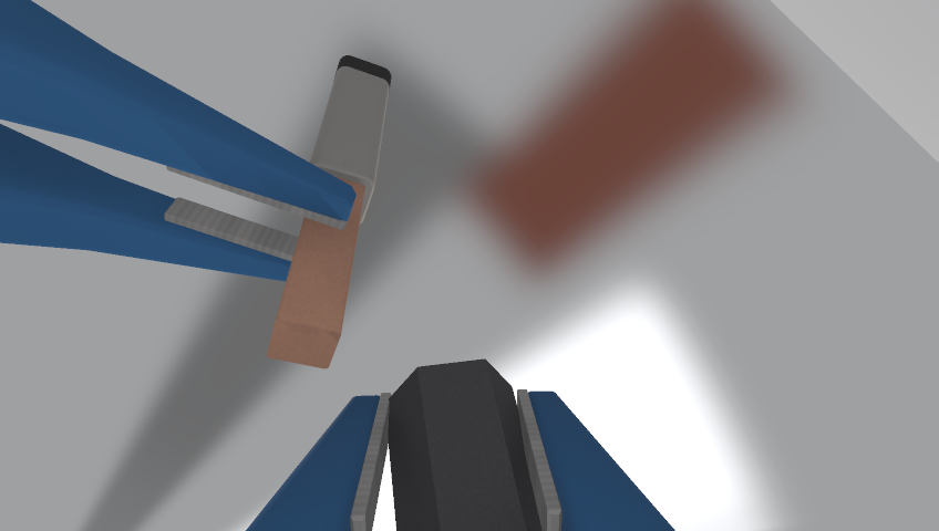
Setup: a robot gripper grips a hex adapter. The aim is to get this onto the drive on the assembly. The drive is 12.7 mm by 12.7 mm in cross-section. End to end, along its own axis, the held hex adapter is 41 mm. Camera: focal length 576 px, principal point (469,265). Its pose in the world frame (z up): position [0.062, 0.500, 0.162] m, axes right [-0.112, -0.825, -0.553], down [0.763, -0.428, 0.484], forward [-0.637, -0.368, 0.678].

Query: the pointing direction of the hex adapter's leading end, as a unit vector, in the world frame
[-0.96, 0.21, 0.21]
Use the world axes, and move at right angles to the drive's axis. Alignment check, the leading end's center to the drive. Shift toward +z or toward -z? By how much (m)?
+z, 0.0048 m
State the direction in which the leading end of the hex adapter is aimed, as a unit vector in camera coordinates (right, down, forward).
[-0.18, -0.72, 0.67]
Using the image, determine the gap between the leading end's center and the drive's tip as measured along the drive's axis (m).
0.0032 m
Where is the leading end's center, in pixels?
(449,393)
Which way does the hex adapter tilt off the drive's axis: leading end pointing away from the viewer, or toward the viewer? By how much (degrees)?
toward, 1.8°
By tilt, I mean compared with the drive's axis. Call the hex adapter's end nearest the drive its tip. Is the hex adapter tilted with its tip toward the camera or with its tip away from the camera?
It's tilted 1.8° with its tip toward the camera.
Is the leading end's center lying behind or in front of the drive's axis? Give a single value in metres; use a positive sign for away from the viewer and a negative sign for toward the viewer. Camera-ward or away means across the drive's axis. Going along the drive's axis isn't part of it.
0.0084
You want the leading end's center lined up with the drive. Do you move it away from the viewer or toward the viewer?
toward
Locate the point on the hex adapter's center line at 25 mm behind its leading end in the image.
(470,511)
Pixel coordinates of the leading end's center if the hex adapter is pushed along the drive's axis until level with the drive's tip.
(449,380)
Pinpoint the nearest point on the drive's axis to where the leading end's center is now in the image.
(300,358)
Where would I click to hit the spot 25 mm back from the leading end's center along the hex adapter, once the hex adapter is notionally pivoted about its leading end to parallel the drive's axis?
(450,510)
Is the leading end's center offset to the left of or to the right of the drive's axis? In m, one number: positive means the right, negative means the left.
0.0307
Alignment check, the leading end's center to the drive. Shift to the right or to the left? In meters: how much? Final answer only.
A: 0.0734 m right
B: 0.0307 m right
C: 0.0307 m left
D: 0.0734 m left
C
